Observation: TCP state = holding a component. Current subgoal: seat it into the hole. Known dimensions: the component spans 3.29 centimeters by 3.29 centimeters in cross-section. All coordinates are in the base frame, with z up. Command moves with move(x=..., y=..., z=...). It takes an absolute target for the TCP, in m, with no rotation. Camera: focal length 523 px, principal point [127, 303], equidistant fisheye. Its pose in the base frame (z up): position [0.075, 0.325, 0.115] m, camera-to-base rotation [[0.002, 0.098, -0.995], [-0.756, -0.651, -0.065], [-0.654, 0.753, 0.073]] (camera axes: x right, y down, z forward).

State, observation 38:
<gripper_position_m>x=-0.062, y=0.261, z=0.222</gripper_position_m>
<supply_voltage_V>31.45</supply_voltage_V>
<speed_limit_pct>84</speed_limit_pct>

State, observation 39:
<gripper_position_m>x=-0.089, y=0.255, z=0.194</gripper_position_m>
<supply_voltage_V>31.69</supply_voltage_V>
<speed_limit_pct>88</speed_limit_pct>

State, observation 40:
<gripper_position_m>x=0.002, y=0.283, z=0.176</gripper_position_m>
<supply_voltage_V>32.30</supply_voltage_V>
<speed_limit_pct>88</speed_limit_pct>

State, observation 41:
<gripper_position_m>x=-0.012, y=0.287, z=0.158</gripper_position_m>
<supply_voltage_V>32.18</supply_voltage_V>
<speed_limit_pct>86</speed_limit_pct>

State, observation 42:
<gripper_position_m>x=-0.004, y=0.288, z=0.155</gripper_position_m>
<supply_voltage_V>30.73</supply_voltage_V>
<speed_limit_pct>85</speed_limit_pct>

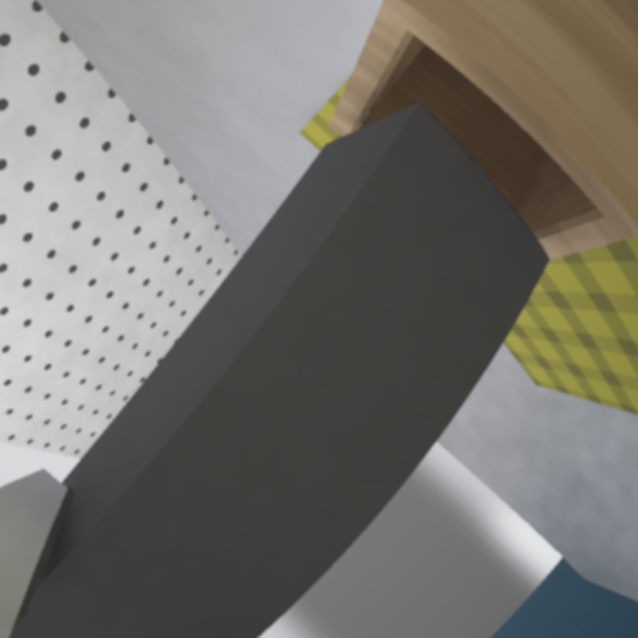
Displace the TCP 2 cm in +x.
move(x=0.016, y=0.288, z=0.155)
